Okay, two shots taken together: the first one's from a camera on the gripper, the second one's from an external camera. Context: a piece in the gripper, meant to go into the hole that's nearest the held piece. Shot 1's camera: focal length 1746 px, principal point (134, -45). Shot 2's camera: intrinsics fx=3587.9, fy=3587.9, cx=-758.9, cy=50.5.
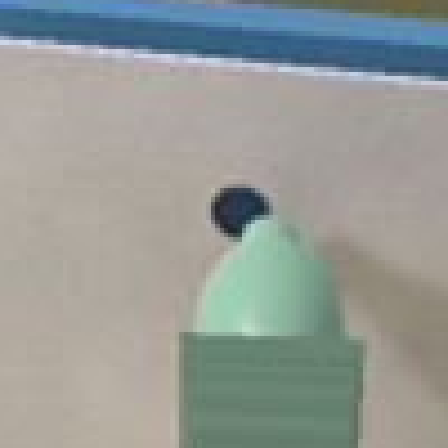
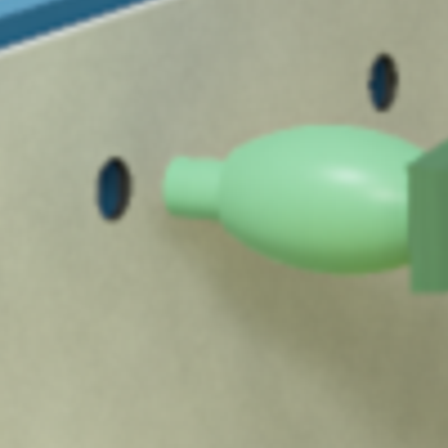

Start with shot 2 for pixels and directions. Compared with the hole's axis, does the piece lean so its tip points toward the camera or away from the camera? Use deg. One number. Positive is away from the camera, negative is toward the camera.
-7.1
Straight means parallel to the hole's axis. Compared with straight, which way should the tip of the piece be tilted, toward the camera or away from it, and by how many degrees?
Away from the camera, 7.1°
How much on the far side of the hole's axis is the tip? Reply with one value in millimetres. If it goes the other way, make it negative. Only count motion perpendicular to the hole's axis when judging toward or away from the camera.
+4.2
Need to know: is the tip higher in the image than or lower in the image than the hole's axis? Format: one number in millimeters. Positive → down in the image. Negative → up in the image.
-0.7
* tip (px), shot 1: (271, 240)
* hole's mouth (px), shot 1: (240, 212)
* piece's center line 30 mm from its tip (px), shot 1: (270, 398)
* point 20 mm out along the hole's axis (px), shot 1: (215, 299)
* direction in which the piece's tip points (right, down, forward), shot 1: [0.08, -0.37, 0.93]
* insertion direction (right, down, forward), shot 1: [0.19, -0.33, 0.92]
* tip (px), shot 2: (175, 187)
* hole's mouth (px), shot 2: (113, 189)
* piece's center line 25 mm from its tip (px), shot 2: (400, 205)
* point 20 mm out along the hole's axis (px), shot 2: (279, 201)
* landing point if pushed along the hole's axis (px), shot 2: (135, 184)
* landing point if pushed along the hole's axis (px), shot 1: (276, 219)
